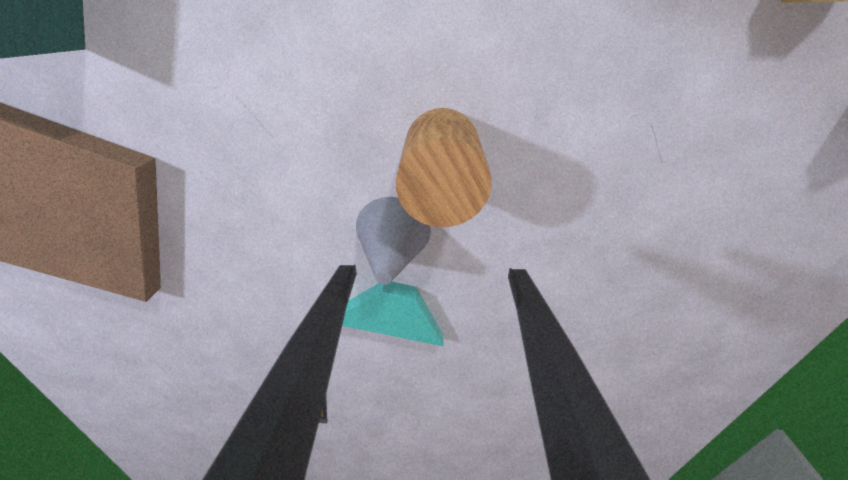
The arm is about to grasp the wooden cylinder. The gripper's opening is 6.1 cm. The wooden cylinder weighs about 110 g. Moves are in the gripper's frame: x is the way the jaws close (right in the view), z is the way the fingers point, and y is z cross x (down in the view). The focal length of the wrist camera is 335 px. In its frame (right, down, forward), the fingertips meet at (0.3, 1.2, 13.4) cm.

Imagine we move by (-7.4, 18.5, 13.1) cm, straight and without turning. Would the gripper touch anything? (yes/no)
no

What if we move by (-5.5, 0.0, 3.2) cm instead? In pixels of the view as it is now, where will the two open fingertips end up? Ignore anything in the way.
(257, 224) and (382, 227)

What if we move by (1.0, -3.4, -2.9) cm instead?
(359, 242) and (584, 247)

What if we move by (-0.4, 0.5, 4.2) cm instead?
(365, 225) and (484, 227)

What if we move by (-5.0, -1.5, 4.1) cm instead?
(267, 188) and (393, 190)

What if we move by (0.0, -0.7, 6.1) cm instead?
(377, 188) and (490, 190)

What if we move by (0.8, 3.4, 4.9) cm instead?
(393, 261) and (499, 264)

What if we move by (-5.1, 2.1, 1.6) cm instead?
(262, 278) and (388, 281)

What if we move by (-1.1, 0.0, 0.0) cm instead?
(329, 268) and (480, 271)
